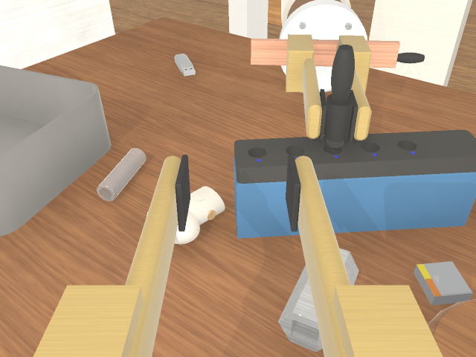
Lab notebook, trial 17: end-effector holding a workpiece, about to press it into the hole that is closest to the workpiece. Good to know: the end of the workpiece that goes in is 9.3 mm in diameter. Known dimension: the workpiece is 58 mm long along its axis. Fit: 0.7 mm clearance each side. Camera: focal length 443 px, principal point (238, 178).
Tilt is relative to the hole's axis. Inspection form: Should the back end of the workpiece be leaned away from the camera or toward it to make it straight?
The back end should be leaned 3° away from the camera.
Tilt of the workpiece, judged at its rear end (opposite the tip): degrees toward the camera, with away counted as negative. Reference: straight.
3°
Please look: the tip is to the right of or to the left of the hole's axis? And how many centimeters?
0.1 cm right
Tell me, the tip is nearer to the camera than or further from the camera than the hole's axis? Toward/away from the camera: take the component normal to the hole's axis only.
Further
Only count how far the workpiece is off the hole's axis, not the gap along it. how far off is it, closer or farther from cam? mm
farther, 3 mm
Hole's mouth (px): (332, 148)
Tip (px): (335, 143)
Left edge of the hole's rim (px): (323, 147)
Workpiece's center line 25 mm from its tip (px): (339, 105)
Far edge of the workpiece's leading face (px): (335, 139)
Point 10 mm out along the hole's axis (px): (334, 133)
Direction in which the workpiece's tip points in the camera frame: [0.05, 0.77, 0.64]
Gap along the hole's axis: 0.2 cm
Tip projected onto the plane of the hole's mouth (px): (334, 146)
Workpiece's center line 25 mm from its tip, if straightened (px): (340, 104)
